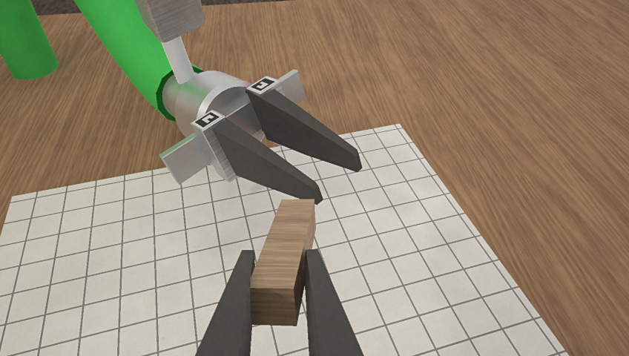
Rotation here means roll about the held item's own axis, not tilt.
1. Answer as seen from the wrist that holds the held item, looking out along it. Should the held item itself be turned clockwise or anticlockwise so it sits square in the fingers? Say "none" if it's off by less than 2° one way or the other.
Clockwise
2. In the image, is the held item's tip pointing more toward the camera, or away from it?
Away
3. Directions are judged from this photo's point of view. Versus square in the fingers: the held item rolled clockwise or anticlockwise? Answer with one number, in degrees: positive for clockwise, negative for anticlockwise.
-5.1
